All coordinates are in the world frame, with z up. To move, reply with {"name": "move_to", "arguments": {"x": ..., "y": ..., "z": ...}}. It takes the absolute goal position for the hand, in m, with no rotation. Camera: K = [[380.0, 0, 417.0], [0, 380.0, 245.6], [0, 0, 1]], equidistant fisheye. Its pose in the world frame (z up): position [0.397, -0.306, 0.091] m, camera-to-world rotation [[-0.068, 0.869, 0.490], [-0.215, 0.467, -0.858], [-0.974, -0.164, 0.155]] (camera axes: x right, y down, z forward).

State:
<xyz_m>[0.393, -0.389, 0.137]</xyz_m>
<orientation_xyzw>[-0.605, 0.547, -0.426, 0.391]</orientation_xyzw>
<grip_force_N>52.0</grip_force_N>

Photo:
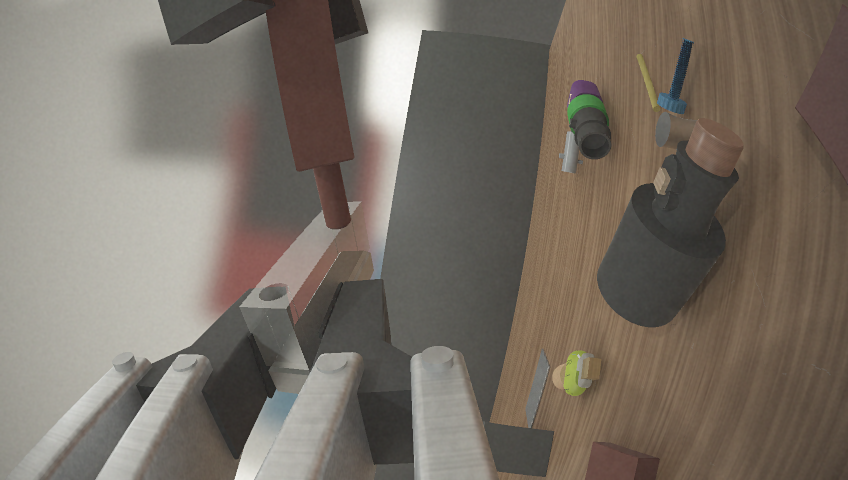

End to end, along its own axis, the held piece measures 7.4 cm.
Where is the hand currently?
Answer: [0.393, -0.389, 0.137]
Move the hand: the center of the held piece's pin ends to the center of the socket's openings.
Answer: {"name": "move_to", "arguments": {"x": 0.399, "y": -0.375, "z": 0.137}}
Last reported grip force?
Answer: 52.0 N
